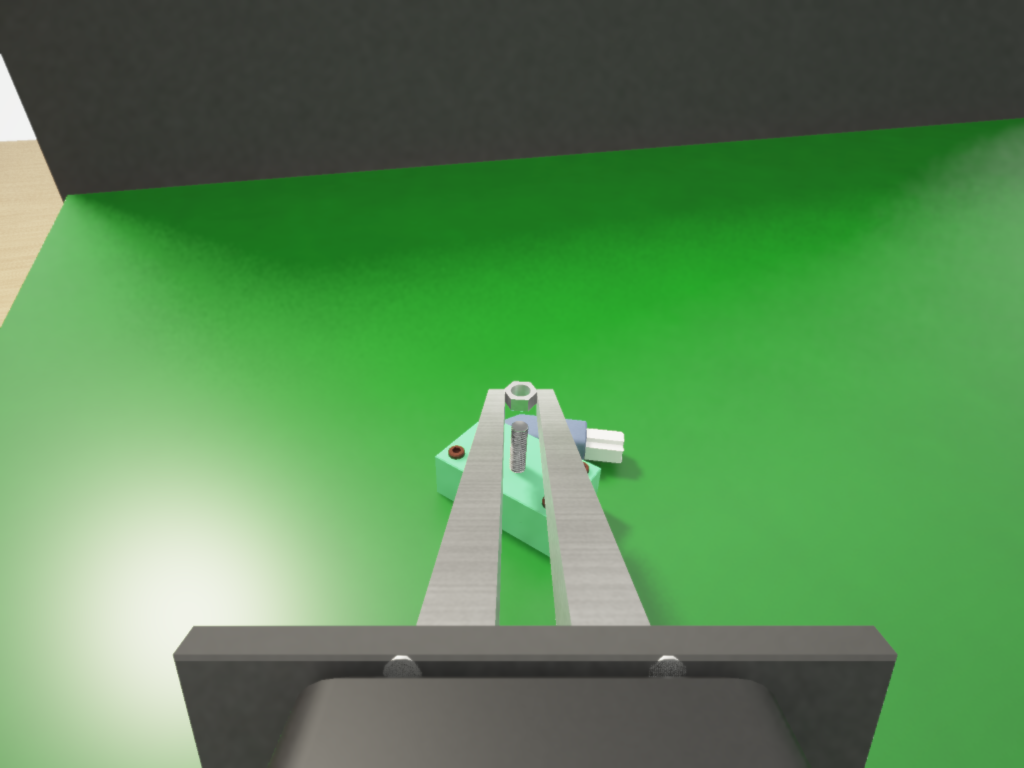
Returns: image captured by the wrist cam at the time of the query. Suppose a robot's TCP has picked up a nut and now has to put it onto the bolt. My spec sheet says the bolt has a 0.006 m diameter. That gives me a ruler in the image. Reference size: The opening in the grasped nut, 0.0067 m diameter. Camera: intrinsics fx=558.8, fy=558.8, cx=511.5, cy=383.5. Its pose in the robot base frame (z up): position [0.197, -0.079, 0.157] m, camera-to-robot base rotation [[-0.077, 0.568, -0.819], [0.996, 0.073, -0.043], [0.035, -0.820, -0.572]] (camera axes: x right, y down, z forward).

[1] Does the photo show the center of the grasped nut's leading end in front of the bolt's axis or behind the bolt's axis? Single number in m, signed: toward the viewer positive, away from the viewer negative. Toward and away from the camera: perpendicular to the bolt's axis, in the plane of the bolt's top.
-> -0.003
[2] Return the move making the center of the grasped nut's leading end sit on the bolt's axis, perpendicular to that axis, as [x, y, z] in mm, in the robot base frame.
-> [3.4, 0.3, 0.0]
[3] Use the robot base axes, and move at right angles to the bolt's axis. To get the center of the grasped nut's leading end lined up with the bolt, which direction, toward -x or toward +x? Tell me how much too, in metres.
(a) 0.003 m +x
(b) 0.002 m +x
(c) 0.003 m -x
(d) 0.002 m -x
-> a
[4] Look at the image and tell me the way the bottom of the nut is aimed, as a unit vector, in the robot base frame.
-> [-0.03, 0.03, -1.00]
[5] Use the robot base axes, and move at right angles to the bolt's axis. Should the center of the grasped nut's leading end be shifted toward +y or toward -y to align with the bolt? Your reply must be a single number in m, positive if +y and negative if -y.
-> 0.000
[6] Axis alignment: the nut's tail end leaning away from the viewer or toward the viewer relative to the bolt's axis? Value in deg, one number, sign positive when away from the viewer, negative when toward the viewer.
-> -2
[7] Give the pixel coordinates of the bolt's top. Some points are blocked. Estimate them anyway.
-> x=519, y=425
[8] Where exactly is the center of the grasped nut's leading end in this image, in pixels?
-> x=520, y=402
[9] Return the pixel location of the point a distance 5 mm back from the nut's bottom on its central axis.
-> x=520, y=390
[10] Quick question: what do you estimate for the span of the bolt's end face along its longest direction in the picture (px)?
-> 17
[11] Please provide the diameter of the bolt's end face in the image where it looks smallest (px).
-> 11
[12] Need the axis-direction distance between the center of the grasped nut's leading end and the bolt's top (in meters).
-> 0.007
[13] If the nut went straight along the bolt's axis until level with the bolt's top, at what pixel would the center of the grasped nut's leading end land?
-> x=519, y=419
